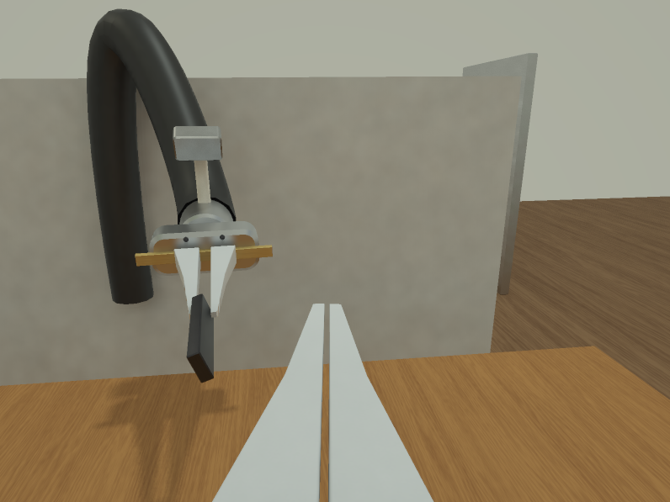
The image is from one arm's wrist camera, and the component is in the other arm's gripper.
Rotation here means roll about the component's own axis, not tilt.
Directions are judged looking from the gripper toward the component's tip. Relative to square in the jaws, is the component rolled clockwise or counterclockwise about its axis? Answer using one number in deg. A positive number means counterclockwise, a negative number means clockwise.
-19
